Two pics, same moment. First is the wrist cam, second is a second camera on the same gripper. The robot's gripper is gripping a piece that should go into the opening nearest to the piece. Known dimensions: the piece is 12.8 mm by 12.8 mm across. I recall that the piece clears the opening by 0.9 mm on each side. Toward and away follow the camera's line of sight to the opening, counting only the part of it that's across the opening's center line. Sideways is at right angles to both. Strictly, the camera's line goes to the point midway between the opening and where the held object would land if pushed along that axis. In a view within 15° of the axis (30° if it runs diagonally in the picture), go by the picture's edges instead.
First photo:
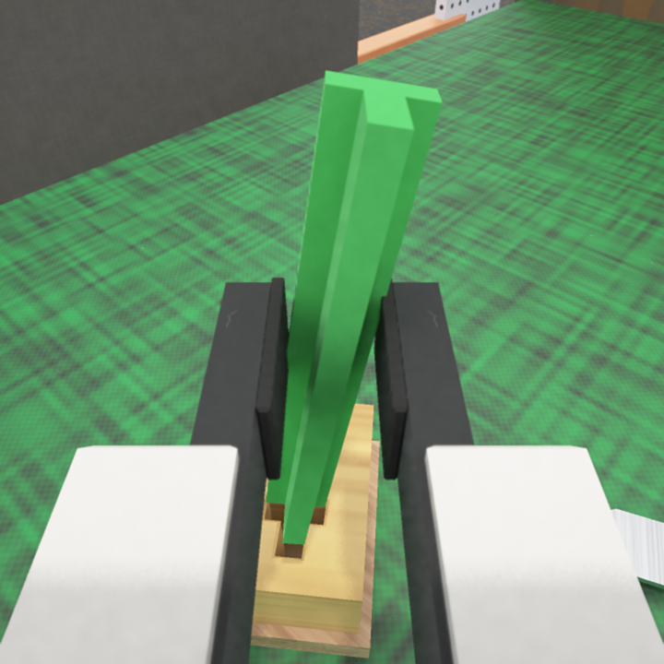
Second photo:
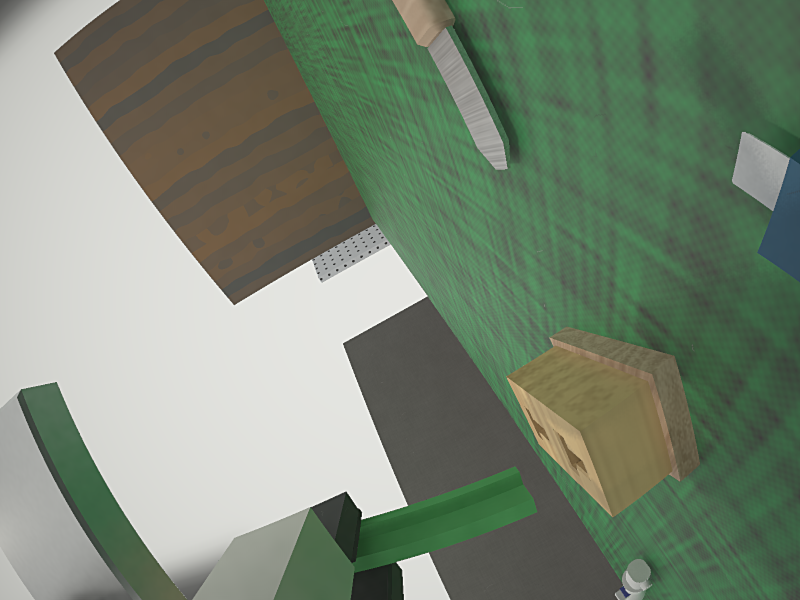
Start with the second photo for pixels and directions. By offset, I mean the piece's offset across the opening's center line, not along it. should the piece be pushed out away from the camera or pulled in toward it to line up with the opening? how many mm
pushed out away from the camera, 5.5 mm

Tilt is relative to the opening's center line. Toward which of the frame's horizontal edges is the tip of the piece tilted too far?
Toward the bottom edge

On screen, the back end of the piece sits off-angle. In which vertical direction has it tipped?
Up

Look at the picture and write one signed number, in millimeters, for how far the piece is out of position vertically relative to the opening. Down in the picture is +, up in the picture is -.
+1.6 mm

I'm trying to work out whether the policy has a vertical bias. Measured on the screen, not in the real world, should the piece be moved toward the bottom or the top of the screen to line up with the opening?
Top
